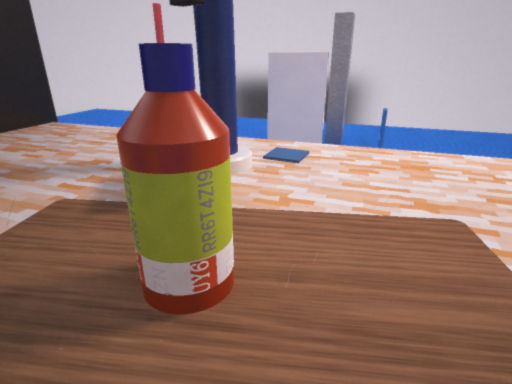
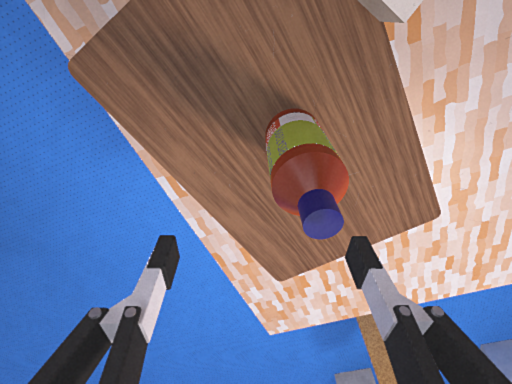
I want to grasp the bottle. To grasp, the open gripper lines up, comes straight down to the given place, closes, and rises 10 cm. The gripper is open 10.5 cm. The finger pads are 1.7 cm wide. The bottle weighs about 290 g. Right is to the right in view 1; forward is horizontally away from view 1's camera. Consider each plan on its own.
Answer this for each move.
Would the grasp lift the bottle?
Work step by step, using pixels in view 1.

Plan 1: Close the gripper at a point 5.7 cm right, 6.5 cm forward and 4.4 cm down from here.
Open fingertips: [157, 91] and [277, 80]
Their height above the table: 13.2 cm
Way in: a finger hits the bottle at [160, 43].
Answer: No

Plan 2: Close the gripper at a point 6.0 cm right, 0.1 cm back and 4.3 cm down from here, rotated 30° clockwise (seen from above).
Open fingertips: [102, 100] and [322, 91]
Their height above the table: 13.3 cm
Way in: clear.
Between the pads: nothing. They close 1.9 cm to the side of it.
Answer: No

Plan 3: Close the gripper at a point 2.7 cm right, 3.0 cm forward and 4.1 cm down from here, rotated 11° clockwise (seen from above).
Open fingertips: [62, 91] and [245, 81]
Their height above the table: 13.5 cm
Way in: clear.
The fingers overlap it by 2.1 cm from their tips.
Width at the pads: 2.7 cm
Once gripped, the pads press on it head-on.
Weight: about 290 g
Center of mass: [181, 200], 0.1 cm horizontally from the middle of where it's gripped
The pads can hold that.
Answer: Yes

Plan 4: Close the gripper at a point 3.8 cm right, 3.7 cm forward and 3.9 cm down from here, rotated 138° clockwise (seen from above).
Open fingertips: [167, 90] and [203, 75]
Their height above the table: 13.7 cm
Way in: clear.
The fingers overlap it by 1.9 cm from their tips.
Width at the pads: 2.7 cm
Once gripped, the pads press on it about 10° from head-on.
Weight: about 290 g
Center of mass: [181, 200], 0.9 cm horizontally from the middle of where it's gripped
The pads can hold that.
Answer: Yes

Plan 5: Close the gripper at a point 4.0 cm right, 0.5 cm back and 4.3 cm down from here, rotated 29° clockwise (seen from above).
Open fingertips: [48, 101] and [283, 92]
Their height above the table: 13.3 cm
Way in: clear.
Between the pads: nothing. They close 1.6 cm to the side of it.
Answer: No
